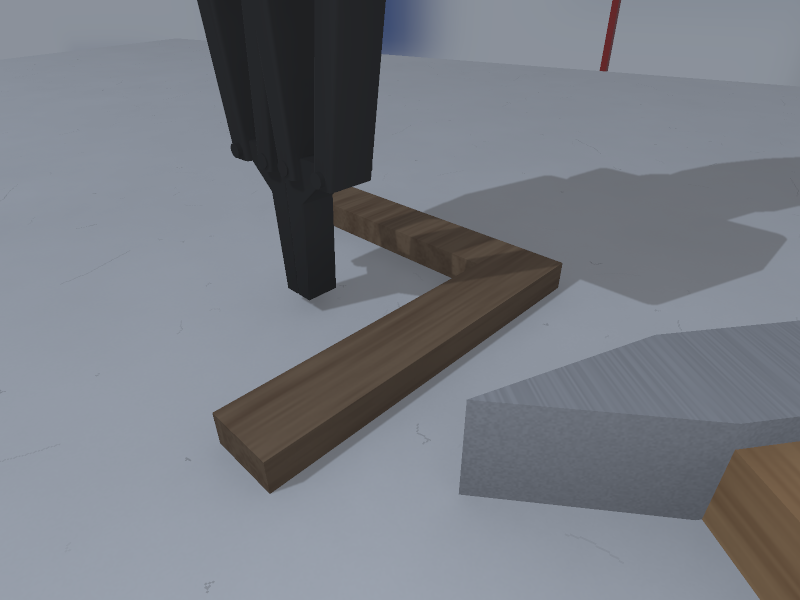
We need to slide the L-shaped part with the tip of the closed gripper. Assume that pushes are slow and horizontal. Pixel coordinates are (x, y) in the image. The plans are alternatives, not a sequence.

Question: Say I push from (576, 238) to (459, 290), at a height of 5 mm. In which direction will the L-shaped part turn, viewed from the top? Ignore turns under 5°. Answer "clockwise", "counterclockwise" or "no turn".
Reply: clockwise

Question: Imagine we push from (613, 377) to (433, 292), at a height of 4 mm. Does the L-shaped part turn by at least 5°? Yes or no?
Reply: No

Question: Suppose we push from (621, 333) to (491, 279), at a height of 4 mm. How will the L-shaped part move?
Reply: It slides, and turns counterclockwise by about 15° (seen from above).

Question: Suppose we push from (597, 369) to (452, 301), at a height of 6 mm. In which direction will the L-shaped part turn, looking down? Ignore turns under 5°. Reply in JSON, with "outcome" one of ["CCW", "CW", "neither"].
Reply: {"outcome": "neither"}

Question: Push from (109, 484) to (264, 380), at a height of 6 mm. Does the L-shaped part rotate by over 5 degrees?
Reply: No

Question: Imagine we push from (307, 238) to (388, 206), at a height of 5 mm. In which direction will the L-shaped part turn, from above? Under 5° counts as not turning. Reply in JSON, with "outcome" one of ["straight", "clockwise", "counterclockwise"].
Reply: {"outcome": "clockwise"}
